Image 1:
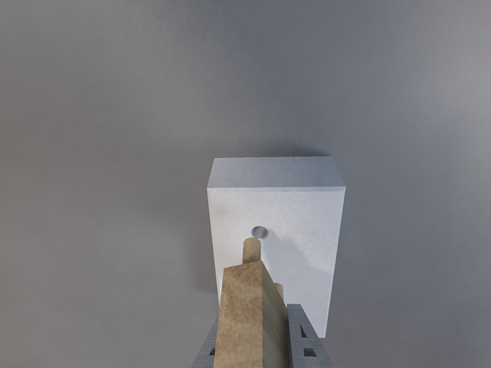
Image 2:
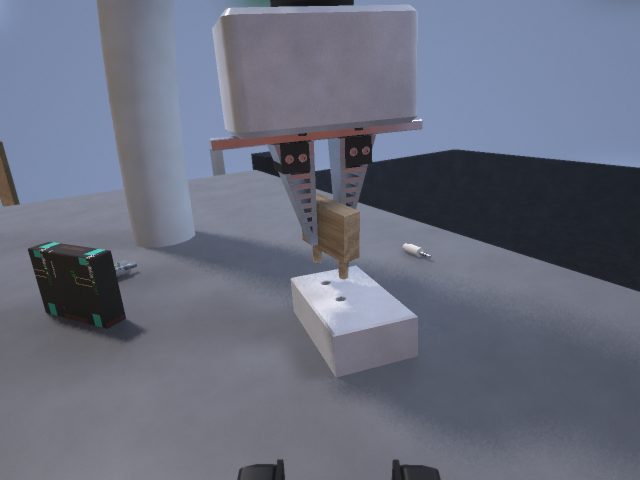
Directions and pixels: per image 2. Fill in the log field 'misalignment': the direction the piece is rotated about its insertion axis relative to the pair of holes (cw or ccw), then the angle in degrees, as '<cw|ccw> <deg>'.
ccw 18
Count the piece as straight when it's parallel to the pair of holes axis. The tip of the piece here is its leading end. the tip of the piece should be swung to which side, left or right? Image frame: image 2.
right
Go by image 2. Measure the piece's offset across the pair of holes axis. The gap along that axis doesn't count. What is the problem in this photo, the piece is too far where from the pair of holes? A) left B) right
A
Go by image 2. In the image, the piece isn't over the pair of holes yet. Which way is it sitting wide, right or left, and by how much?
Left, 1 mm
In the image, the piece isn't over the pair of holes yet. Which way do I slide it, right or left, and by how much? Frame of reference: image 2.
Right, 1 mm
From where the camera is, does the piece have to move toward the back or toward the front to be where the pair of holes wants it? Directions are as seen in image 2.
front
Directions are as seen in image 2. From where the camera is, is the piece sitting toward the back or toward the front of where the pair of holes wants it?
back
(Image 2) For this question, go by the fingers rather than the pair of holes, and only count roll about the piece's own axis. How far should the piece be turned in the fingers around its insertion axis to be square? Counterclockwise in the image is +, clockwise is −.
-18°
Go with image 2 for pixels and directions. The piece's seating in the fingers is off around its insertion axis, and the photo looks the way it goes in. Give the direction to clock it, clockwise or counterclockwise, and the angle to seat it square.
clockwise, 18°
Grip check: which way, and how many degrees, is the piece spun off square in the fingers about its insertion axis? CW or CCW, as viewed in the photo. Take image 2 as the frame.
CCW 18°
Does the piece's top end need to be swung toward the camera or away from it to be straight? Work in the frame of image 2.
The top end needs to be swung away from the camera.
